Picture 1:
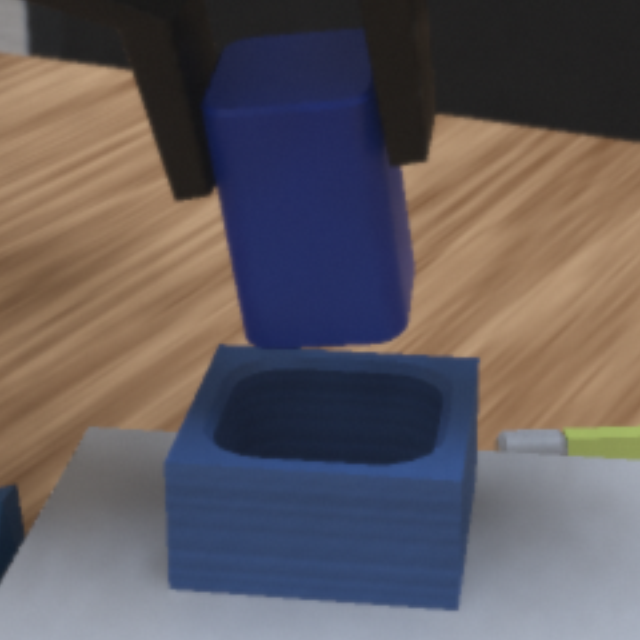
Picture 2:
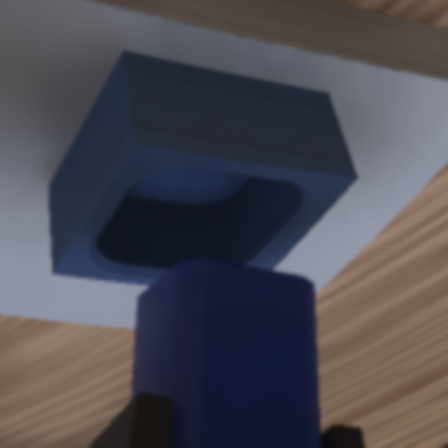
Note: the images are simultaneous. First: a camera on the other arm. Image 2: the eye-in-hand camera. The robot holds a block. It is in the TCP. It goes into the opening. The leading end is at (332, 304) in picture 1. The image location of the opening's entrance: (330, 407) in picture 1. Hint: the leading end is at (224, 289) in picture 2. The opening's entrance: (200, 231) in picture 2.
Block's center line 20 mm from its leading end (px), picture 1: (309, 168)
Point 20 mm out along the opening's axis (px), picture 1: (330, 262)
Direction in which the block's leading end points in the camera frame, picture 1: [0.16, 0.85, 0.50]
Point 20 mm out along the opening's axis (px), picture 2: (222, 347)
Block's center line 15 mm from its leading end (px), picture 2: (222, 389)
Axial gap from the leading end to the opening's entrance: 12.6 mm
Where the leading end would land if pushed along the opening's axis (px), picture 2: (209, 217)
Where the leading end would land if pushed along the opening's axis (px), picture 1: (332, 394)
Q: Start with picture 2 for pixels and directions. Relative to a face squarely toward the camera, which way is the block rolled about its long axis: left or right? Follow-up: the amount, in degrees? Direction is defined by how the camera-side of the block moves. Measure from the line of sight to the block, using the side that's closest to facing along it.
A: 26 degrees right
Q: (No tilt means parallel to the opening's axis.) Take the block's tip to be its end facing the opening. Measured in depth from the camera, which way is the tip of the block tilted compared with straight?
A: Toward the camera
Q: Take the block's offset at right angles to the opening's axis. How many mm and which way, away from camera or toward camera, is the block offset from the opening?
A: 3.5 mm toward the camera.
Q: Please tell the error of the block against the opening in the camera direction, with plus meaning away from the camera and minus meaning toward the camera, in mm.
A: -3.5 mm
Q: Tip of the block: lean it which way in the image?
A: Left
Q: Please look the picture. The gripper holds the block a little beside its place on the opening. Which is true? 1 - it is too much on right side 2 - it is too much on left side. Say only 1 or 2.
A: 1
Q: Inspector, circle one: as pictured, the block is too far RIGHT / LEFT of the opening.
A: Right
